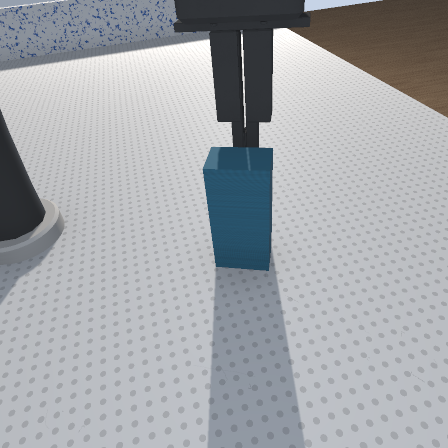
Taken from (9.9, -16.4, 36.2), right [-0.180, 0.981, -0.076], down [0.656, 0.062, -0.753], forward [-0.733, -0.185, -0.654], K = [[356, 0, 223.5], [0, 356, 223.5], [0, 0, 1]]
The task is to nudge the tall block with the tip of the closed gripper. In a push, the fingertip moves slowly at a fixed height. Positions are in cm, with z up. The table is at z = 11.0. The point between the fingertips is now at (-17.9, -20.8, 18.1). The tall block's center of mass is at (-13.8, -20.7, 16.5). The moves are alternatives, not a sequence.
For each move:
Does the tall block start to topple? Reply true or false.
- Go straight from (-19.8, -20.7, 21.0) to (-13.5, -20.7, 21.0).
true
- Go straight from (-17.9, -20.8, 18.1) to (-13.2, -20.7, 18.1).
true
